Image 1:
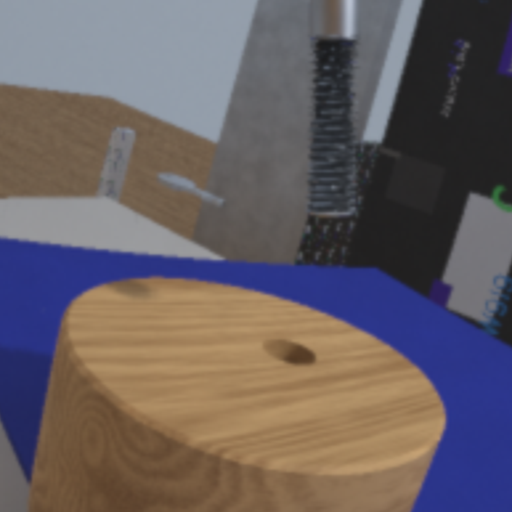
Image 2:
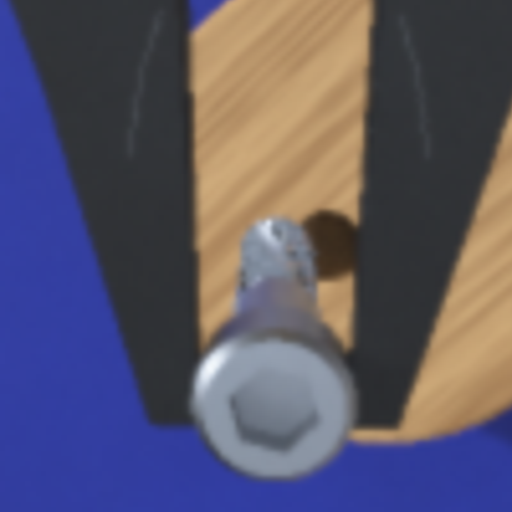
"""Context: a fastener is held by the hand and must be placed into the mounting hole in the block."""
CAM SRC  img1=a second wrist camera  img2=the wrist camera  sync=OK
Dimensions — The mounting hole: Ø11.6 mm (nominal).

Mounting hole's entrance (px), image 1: [289, 351]
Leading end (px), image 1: [331, 212]
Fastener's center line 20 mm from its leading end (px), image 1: [333, 109]
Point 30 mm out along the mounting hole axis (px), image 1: [329, 219]
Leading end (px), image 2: [277, 250]
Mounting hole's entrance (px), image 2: [328, 246]
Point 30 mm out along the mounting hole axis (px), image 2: [278, 281]
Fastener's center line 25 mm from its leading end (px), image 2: [276, 297]
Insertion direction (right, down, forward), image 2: [0.27, -0.36, 0.89]
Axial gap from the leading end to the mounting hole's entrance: 32.5 mm
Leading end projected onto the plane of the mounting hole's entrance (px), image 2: [331, 216]
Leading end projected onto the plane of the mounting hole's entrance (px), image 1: [286, 360]
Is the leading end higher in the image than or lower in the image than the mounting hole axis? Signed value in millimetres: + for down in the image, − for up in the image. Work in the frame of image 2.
-4.8
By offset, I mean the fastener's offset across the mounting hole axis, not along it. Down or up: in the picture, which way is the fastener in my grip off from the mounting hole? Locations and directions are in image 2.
up
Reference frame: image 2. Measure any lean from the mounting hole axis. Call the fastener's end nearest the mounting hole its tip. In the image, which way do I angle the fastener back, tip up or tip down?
Tip down
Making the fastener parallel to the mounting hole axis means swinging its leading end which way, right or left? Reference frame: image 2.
Right
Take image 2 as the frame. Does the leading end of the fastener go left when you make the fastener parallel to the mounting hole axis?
No
